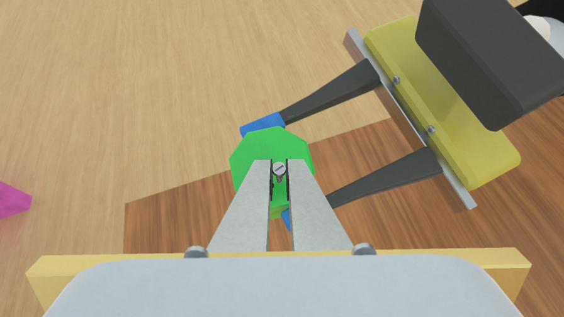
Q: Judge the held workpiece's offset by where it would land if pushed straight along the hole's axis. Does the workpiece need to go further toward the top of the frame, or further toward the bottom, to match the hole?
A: Further toward the bottom
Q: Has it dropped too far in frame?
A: No
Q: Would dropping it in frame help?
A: Yes
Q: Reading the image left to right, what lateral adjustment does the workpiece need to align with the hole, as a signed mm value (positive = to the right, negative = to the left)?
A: -4.0 mm
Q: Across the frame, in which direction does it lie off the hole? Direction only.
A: right
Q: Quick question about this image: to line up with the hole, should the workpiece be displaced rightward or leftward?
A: It should be displaced leftward.
